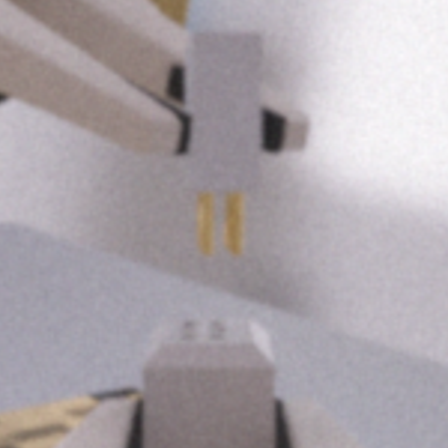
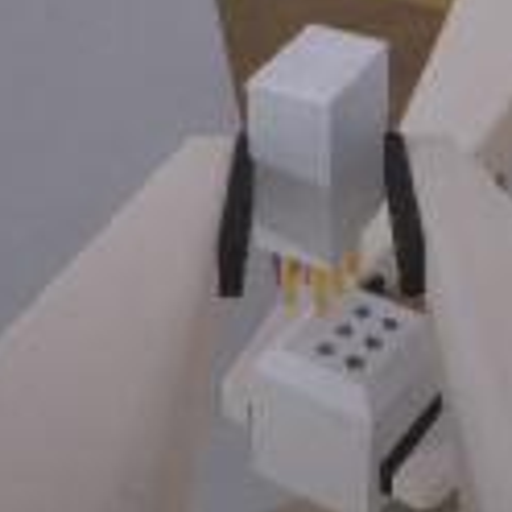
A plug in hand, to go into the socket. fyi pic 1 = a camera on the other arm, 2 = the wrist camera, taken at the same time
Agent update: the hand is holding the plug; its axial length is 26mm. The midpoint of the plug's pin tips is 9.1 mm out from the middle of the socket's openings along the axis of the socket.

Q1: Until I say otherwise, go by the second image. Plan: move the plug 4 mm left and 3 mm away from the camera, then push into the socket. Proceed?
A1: No. That move goes the wrong way. Twist the plug 5° clockwise, as seen from its tail end. Shift the plug 4 mm right and 3 mm away from the camera. Then guide it straight in.

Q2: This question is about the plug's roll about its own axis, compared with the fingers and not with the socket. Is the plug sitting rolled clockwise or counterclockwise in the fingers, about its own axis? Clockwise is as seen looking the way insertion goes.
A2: Clockwise

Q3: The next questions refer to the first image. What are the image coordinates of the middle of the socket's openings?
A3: x=202, y=329

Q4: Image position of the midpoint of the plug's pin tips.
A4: x=219, y=249

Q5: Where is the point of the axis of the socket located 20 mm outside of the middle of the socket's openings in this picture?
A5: x=202, y=162

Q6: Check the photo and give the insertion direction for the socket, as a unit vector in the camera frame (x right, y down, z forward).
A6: [0.00, 0.99, 0.14]

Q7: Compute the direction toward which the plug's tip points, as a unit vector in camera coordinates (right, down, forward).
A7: [-0.02, 0.99, 0.14]

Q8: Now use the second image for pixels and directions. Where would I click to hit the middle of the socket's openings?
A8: x=359, y=335

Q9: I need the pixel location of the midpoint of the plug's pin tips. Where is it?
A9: x=321, y=286

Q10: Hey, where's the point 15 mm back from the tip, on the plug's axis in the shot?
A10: x=320, y=163

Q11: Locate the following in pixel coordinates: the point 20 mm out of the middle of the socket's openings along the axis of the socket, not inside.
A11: x=363, y=184

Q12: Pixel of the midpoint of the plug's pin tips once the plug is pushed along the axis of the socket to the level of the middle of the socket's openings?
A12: x=321, y=351

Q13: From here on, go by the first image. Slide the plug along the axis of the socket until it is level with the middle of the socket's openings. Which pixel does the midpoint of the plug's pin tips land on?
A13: x=218, y=321

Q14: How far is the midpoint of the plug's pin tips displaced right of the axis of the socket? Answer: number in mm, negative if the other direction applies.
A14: 2

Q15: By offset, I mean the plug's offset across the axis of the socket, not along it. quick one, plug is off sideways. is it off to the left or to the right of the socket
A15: to the right
